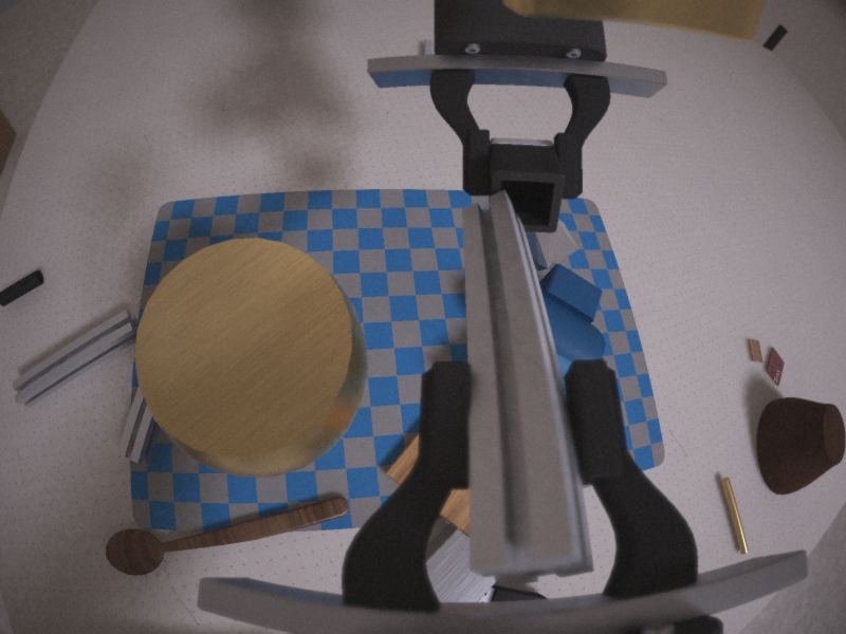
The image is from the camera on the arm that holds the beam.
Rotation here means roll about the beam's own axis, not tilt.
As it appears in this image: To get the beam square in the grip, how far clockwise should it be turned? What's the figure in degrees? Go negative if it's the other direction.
28
